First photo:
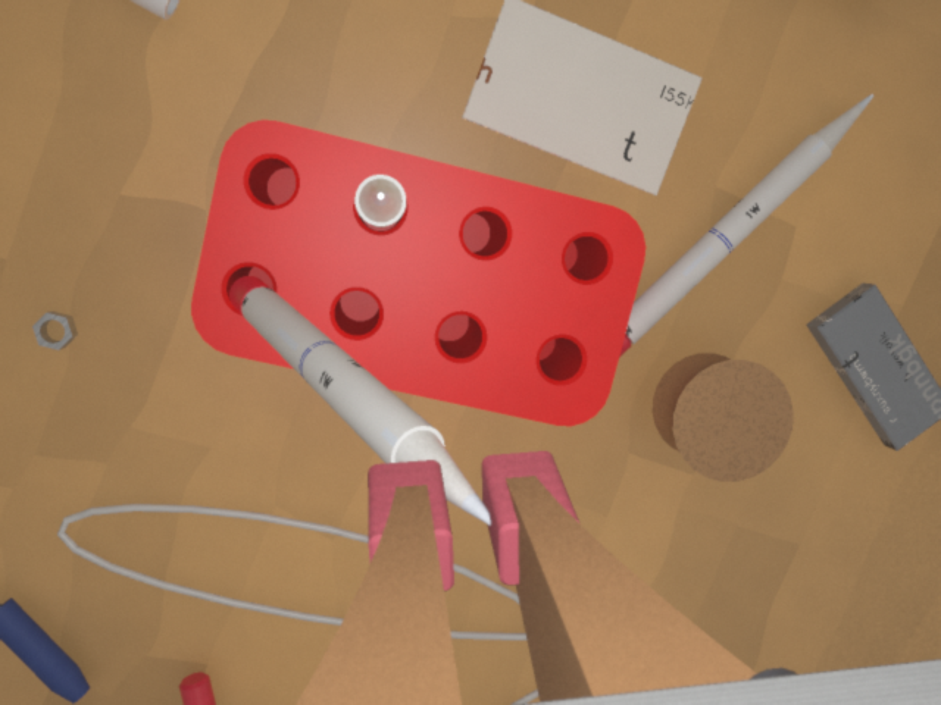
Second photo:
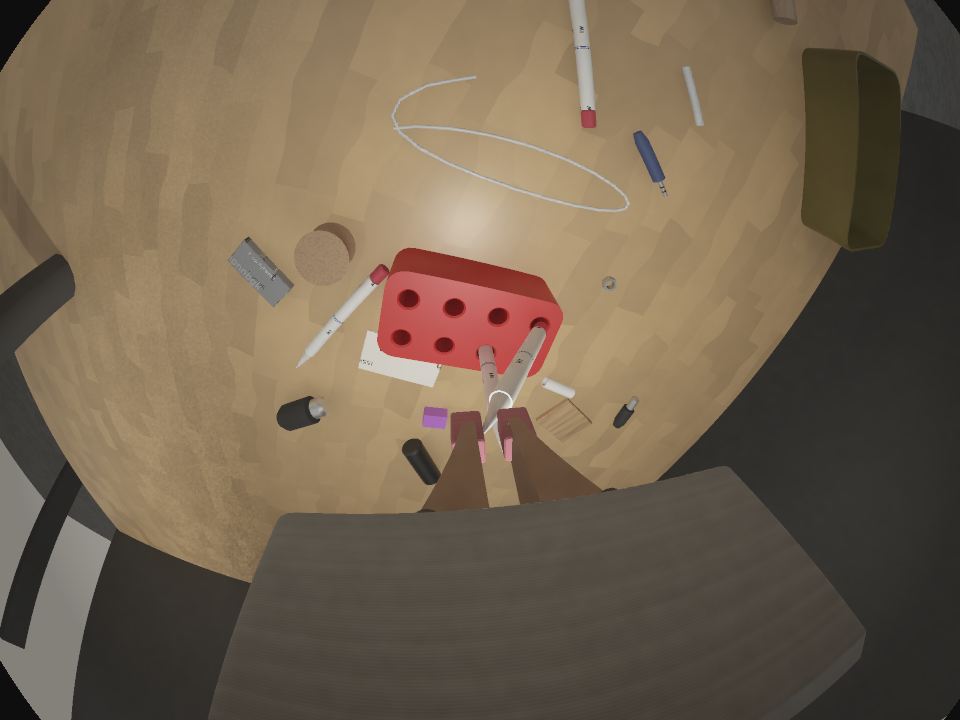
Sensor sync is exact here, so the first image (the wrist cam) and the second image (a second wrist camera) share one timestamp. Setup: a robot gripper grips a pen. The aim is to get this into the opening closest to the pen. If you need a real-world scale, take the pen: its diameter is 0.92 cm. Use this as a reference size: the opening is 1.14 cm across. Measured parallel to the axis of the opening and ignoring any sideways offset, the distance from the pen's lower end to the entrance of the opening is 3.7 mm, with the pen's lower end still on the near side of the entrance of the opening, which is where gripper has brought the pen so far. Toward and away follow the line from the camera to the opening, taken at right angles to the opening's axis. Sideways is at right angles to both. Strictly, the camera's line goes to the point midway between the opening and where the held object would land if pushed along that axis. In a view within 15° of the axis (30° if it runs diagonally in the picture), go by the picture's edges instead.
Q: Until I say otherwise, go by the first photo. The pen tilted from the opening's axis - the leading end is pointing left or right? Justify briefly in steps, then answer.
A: Leading end at (247, 293)
50 mm back along its center line: (320, 361)
If it were straight, that would be at (206, 313)
The difference has a component of 108.3 px right
At about 5.35 px/mm, that's 108.3 / 5.35 = 20.2 mm
Its rear end leans asin(20.2 / 50) = 24° that way, so its leading end points left
Answer: Left
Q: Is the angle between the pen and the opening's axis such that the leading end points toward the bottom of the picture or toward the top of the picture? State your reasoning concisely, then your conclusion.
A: Leading end at (247, 293)
50 mm back along its center line: (320, 361)
If it were straight, that would be at (206, 313)
The difference has a component of 53.4 px toward the bottom of the picture
At about 5.2 px/mm, that's 53.4 / 5.2 = 10.3 mm
Its rear end leans asin(10.3 / 50) = 12° that way, so its leading end points toward the top of the picture
Answer: Up
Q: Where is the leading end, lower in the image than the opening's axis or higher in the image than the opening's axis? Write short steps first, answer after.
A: Leading end at (247, 293), opening at (249, 289)
Gap along the axis ≈ 3.7 mm
Pushed straight in, it lands at (249, 292)
Its miss has a component of 2.6 px toward the bottom of the picture
Scale that way ≈ 4.05 px/mm
Offset = 2.6 / 4.05 = 0.6 mm
Answer: Lower
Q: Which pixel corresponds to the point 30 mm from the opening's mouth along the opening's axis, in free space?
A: (228, 299)
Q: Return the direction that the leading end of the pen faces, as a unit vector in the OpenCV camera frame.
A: [-0.50, -0.32, 0.81]
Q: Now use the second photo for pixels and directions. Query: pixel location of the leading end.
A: (541, 328)
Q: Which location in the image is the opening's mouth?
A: (539, 326)
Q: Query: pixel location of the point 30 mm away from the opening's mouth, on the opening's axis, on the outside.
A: (552, 354)
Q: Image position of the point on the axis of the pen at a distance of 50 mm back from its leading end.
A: (524, 358)
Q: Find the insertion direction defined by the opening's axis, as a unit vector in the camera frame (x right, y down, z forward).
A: [-0.12, -0.61, 0.79]
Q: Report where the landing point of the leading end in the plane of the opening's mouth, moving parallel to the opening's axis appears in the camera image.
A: (539, 325)
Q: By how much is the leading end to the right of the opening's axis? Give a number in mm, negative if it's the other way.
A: 0.3
